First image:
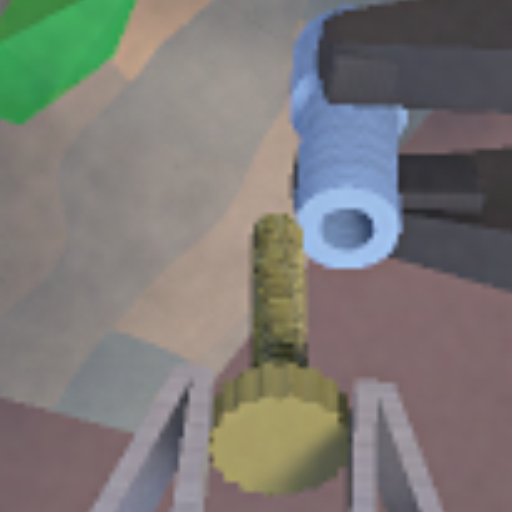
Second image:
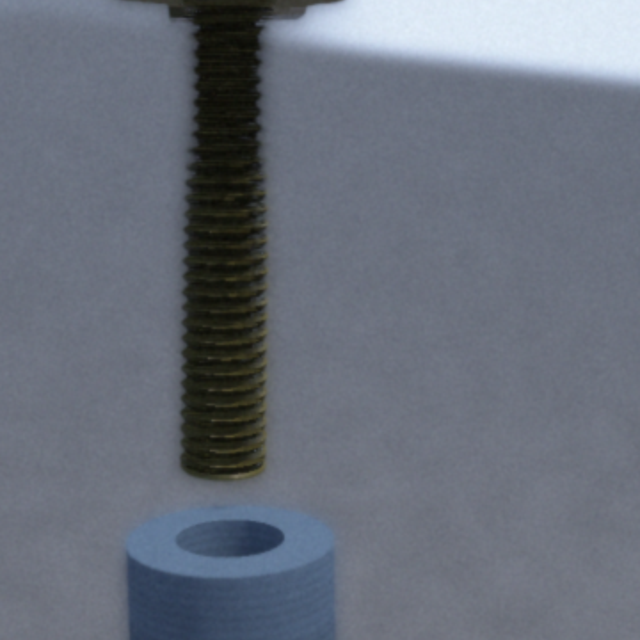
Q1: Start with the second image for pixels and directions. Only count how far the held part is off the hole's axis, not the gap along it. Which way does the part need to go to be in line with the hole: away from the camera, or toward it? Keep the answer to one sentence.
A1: It needs to go toward the camera.

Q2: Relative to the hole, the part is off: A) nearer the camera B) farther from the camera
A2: B

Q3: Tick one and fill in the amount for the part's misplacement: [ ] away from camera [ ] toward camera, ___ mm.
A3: Away from camera, 8 mm

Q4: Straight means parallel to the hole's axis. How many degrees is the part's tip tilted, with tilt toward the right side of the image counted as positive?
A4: -2°

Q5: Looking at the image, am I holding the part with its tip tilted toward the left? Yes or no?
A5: Yes

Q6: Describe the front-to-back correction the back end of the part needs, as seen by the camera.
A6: Leaning away from the camera

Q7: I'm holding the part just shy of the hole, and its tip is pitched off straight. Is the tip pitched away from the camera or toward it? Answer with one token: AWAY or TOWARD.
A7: AWAY

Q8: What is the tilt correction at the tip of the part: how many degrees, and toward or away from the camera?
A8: 3° toward the camera
